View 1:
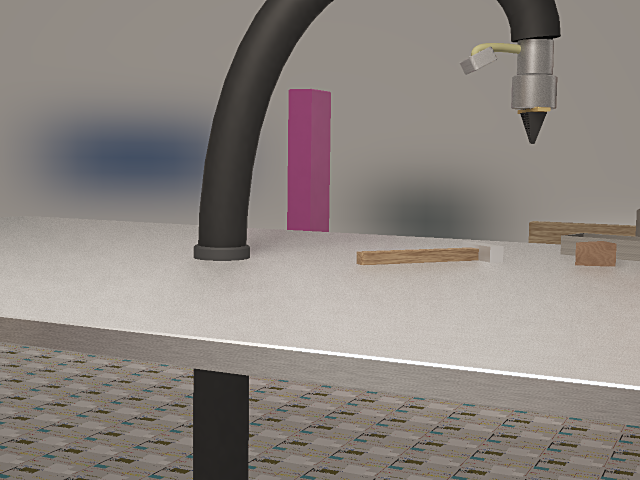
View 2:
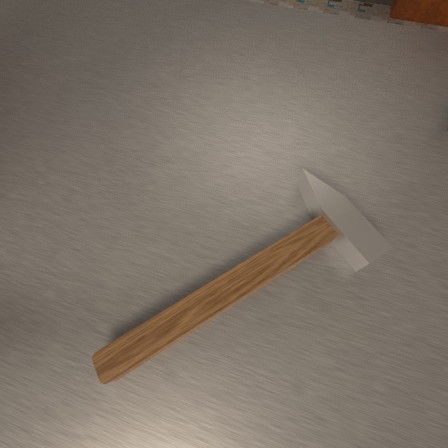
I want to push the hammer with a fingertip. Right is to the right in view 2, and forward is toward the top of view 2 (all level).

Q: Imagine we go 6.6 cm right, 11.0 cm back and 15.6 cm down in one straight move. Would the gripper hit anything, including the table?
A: No.
